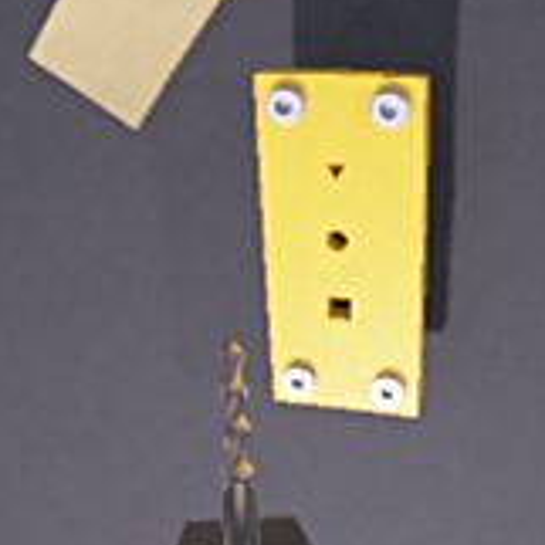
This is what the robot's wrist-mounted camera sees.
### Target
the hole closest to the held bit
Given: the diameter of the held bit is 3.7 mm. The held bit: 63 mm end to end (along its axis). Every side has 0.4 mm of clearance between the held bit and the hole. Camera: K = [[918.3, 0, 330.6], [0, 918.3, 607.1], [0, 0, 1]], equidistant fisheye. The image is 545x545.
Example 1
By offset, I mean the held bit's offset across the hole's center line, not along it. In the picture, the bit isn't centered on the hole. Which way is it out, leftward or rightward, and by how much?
Leftward, 3.6 mm

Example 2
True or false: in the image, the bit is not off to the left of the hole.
False

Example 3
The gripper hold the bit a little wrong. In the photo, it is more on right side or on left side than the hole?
Left side

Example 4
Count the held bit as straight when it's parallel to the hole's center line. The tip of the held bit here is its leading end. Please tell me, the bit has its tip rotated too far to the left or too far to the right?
Too far to the left.
